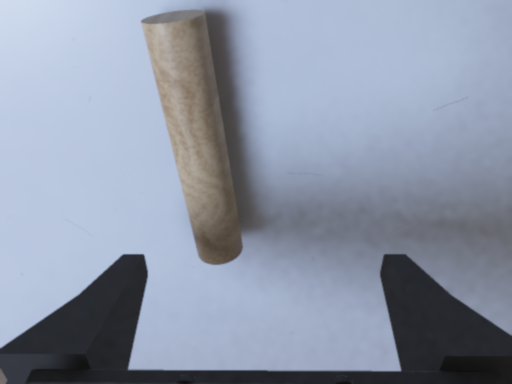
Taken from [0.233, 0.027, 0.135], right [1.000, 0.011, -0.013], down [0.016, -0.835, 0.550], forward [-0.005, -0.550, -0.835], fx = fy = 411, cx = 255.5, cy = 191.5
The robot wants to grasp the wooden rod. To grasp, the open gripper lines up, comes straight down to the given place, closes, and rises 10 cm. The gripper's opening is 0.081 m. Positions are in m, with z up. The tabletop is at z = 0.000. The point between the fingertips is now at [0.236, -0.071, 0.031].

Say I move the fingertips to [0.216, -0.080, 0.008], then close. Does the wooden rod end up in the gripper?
Yes.
